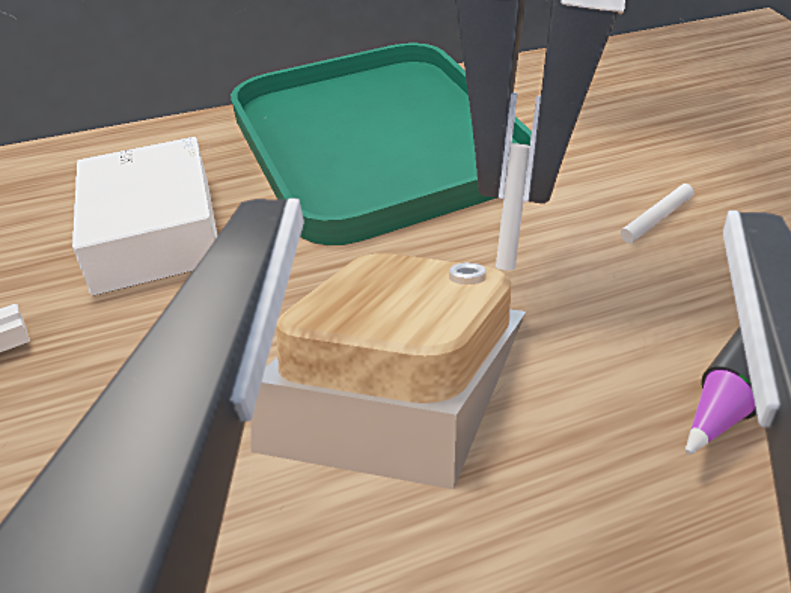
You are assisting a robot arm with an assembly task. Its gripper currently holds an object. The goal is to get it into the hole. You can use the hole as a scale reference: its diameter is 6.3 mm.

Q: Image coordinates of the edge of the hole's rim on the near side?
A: (467, 273)
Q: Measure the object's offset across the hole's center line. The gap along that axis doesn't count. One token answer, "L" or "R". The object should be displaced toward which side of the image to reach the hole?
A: L
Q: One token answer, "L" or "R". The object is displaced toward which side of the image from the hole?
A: R
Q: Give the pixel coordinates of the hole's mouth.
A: (467, 269)
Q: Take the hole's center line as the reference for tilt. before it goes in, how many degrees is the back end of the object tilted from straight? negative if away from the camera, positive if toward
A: -6°
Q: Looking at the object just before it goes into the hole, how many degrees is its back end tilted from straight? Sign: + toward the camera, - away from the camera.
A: -6°
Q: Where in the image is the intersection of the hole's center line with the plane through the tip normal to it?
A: (467, 265)
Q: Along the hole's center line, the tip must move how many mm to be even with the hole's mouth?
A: 1.1 mm
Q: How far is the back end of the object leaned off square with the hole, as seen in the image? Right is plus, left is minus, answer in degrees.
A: 5°
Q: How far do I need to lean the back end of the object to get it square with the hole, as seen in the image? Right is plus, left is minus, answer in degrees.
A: -5°
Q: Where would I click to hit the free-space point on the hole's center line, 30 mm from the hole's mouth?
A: (470, 170)
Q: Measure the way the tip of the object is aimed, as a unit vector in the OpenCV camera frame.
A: [-0.13, 0.98, 0.13]
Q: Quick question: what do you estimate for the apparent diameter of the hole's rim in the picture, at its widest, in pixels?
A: 21 px
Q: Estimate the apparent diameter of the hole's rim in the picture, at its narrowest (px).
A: 8 px
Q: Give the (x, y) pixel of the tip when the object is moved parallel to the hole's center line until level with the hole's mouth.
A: (505, 271)
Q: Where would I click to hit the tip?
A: (505, 267)
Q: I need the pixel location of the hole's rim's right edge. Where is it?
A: (478, 269)
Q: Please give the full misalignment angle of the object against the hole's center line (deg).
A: 7°
